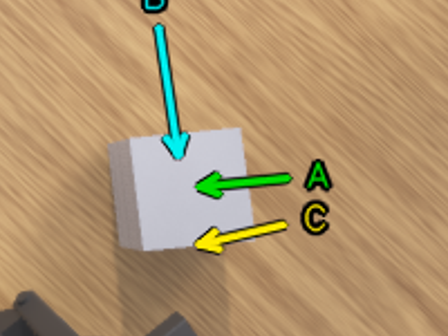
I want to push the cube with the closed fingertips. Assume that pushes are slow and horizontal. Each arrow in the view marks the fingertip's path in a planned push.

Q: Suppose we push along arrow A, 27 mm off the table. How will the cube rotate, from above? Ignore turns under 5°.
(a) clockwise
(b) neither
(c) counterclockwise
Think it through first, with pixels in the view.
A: The push goes from (287, 178) to (200, 186).
In the view, it goes mostly left.
The center of mass is at (177, 189). Projected to the push's height, it's at (183, 189).
The push's line passes through the center of mass.
Pushing left, through the center of mass, slides it with almost no turn.
Answer: b
